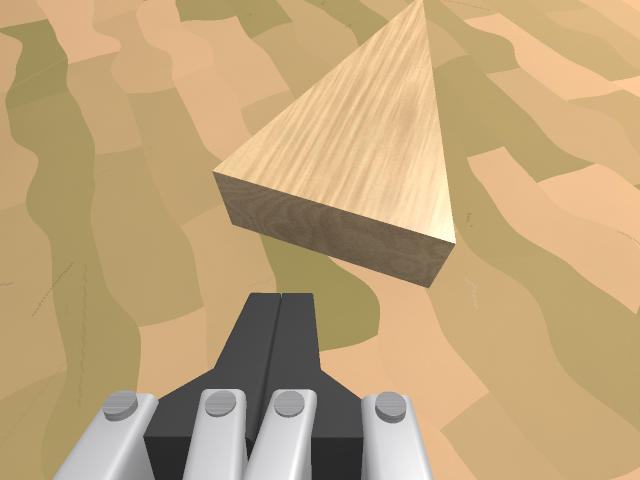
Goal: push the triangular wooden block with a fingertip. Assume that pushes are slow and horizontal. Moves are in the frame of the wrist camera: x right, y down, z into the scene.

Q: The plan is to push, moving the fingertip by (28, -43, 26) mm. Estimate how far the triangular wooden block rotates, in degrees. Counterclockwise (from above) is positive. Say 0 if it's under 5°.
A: 16

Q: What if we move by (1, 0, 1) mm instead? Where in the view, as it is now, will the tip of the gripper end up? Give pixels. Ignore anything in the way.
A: (286, 324)
